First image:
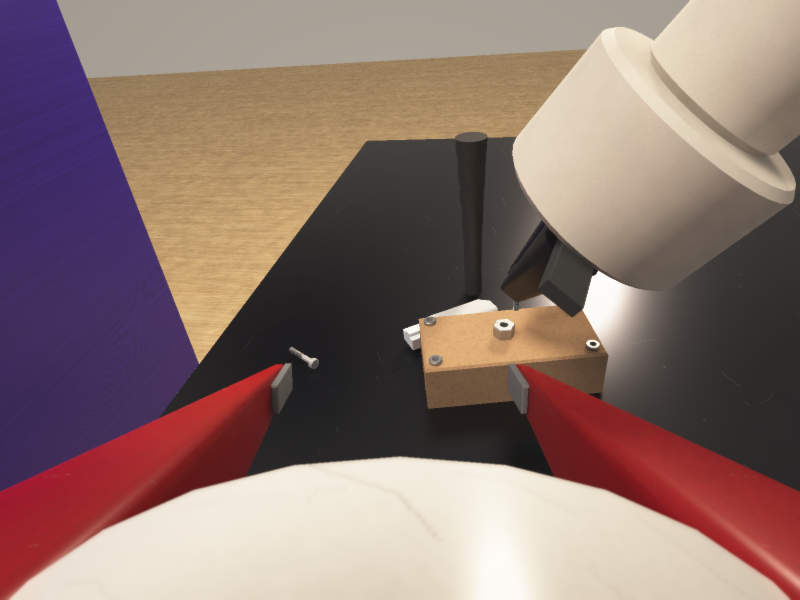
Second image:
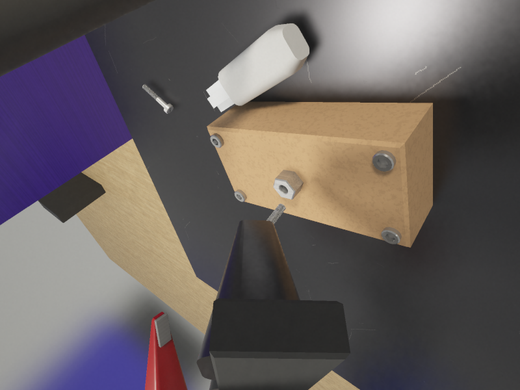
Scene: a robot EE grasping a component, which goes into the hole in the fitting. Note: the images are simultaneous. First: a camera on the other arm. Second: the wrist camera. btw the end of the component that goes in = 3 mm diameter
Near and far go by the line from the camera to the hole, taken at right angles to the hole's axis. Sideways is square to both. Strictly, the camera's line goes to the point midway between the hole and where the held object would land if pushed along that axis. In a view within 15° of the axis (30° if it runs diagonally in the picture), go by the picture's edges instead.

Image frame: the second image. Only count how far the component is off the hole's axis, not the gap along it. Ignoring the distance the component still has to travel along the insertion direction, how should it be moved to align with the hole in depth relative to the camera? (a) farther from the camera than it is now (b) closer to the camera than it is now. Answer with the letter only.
a
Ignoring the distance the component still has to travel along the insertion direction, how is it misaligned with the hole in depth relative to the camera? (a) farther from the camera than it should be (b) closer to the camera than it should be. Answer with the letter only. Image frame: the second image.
b
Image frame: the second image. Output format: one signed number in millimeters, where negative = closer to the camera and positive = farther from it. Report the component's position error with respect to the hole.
-4.0
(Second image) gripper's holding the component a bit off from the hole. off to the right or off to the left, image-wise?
to the right
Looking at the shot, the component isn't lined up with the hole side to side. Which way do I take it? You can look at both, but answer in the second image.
Left
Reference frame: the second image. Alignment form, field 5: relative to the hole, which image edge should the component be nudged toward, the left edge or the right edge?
Left edge
